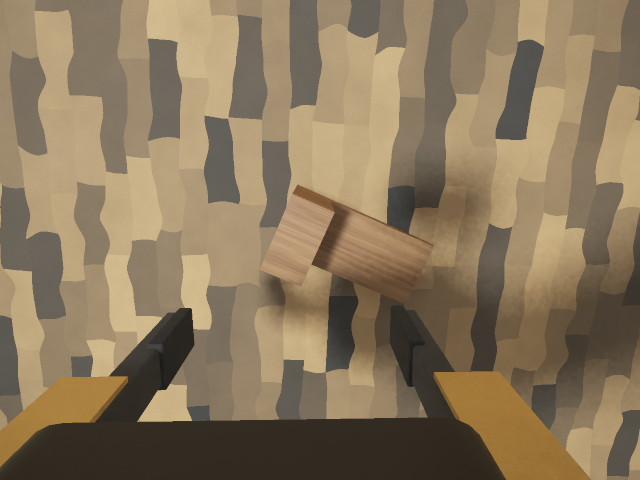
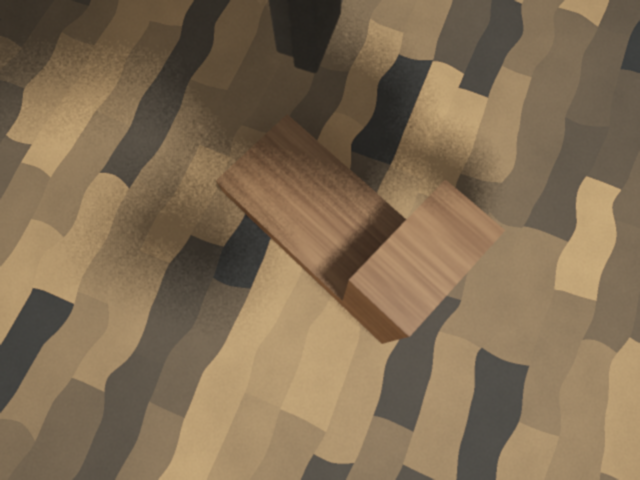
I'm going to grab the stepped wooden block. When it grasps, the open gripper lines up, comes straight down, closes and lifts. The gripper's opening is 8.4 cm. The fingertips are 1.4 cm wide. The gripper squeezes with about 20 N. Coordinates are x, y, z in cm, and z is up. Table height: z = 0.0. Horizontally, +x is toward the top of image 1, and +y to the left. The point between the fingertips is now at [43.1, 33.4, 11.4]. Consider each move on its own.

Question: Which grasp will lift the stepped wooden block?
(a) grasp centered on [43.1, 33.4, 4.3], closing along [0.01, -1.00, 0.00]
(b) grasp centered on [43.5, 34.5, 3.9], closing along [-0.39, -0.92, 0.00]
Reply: (b)

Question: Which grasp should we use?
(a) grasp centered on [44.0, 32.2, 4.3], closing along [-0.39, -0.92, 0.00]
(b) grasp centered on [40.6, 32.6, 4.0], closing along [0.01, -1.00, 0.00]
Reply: (a)

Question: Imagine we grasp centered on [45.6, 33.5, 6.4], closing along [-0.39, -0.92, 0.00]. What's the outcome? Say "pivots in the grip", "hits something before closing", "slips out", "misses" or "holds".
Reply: holds

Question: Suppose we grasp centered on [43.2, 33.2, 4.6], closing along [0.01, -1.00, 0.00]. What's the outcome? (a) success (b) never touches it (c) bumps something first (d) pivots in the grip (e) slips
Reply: e

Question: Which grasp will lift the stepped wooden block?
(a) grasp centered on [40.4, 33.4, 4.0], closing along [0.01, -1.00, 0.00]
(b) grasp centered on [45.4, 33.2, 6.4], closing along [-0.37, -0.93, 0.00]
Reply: (b)

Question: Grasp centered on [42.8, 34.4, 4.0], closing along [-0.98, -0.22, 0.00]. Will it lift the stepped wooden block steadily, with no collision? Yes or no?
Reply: No
